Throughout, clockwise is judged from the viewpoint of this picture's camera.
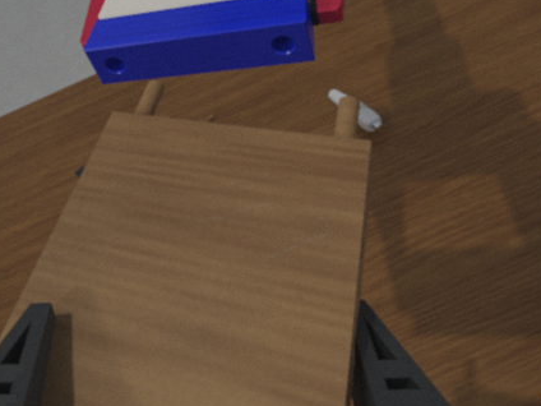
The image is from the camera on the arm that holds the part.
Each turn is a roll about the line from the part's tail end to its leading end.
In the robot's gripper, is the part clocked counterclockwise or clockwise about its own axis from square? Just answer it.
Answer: Counterclockwise
